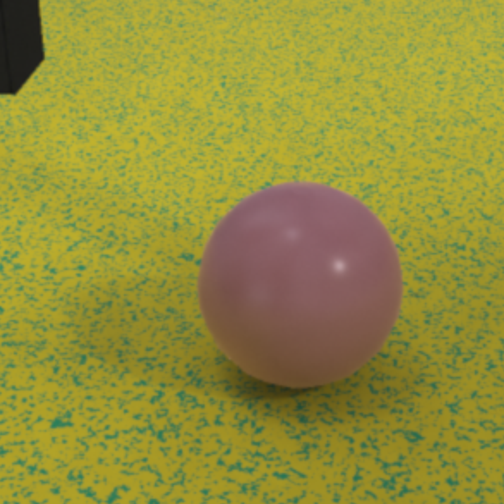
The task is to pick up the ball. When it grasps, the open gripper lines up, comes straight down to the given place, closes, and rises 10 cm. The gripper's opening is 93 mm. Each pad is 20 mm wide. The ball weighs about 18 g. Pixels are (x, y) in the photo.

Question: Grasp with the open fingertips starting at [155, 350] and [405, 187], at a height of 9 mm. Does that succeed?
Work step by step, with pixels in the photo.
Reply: Way in: clear.
The fingers overlap it by 28 mm from their tips.
They only catch its edge, so the first finger pushes it aside.
Answer: No.
